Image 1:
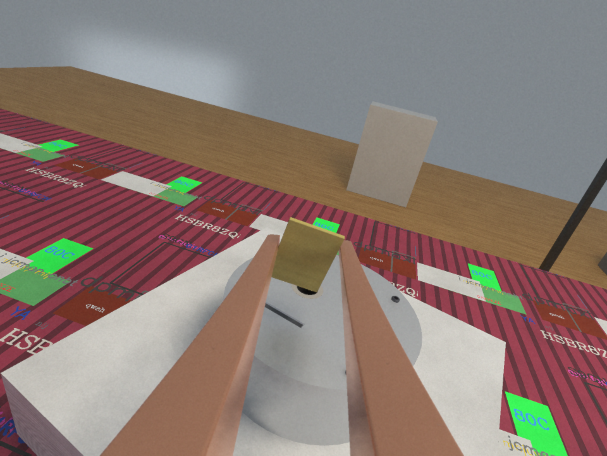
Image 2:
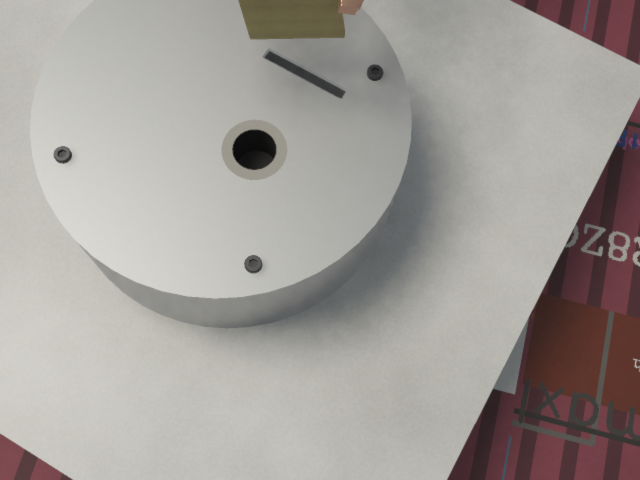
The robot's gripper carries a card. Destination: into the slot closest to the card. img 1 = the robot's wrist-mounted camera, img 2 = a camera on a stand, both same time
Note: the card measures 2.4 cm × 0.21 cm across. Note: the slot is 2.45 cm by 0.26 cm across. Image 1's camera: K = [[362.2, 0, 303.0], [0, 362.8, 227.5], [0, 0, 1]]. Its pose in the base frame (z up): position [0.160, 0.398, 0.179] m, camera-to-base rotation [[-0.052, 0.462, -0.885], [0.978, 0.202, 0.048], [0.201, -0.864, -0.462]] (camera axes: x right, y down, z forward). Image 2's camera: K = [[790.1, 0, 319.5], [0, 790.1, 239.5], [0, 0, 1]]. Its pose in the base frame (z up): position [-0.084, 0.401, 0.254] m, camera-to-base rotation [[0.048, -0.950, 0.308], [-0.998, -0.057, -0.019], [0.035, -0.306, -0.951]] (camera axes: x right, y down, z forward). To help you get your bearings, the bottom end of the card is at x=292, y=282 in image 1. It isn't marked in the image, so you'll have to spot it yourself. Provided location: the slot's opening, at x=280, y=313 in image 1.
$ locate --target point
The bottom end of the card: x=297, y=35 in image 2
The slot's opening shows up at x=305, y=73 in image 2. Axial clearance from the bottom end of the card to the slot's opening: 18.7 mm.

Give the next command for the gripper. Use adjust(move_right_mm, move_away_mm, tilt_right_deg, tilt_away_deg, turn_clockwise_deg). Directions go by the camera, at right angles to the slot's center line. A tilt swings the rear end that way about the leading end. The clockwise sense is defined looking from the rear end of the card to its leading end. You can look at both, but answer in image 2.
adjust(2.2, 0.0, 8, -5, 27)

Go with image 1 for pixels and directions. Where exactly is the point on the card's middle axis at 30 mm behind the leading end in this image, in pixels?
x=315, y=231

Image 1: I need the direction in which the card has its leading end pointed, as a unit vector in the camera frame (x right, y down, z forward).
[-0.34, 0.78, 0.52]

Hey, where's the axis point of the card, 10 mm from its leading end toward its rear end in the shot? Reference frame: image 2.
x=291, y=9

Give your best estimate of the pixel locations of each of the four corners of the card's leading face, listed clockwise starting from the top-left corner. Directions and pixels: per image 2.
x=251, y=33, x=345, y=31, x=344, y=38, x=250, y=40

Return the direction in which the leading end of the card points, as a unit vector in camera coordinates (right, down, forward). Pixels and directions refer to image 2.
[0.11, 0.39, 0.92]

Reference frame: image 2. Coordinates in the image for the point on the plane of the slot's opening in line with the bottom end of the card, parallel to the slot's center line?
x=296, y=73

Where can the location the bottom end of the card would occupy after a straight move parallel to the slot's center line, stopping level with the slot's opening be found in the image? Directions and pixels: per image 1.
x=285, y=313
